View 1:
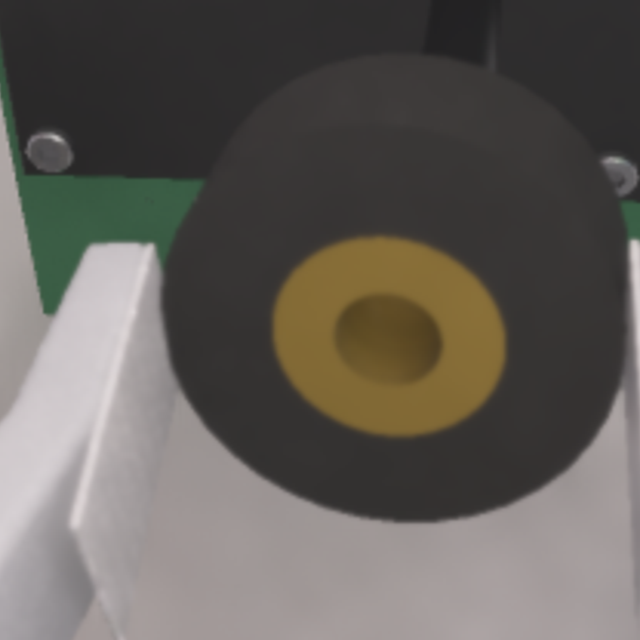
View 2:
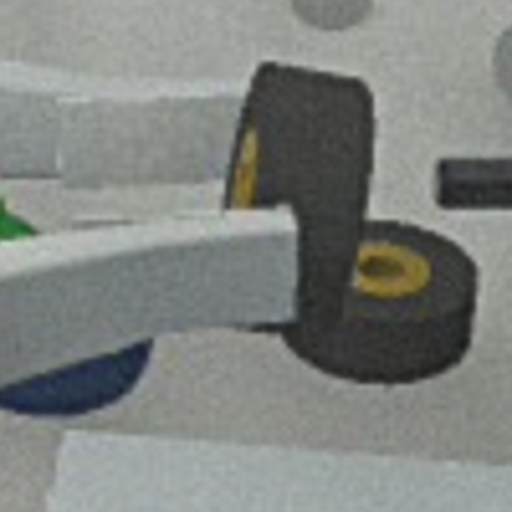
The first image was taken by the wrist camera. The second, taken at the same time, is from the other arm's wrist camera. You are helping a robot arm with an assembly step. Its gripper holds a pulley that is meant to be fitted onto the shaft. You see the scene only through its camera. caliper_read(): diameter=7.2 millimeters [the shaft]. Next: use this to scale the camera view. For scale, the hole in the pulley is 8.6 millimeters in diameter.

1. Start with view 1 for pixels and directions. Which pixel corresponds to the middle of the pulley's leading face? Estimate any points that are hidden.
(414, 249)

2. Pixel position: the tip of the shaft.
(453, 116)

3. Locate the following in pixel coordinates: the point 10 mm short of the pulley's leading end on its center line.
(396, 310)

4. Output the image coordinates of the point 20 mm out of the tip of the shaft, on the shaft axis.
(437, 254)

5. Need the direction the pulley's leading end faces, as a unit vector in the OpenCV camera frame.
[0.07, -0.57, 0.82]

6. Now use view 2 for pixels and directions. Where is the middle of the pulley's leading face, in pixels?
(342, 211)

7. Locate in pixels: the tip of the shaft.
(436, 183)

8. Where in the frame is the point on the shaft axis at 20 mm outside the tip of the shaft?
(292, 183)

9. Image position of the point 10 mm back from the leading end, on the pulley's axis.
(272, 199)

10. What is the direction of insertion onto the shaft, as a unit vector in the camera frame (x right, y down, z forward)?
[0.99, -0.02, 0.17]

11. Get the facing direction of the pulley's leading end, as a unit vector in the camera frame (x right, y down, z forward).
[0.97, 0.15, 0.20]

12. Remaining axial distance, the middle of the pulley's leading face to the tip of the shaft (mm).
12.2 mm

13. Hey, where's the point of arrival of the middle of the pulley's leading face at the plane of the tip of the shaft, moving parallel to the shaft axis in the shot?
(428, 211)

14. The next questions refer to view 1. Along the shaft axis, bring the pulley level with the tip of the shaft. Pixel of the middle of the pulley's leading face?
(424, 167)

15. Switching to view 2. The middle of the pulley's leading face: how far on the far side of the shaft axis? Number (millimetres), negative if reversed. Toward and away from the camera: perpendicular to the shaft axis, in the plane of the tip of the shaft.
+5.0

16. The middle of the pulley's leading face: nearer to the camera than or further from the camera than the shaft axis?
Further

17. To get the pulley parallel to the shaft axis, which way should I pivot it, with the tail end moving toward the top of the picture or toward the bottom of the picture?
Down

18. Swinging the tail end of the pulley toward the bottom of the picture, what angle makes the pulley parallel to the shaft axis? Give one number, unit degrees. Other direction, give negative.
+10

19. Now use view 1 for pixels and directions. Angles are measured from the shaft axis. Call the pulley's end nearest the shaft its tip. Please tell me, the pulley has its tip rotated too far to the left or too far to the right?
Too far to the right.

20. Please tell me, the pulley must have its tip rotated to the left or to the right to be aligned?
To the left.
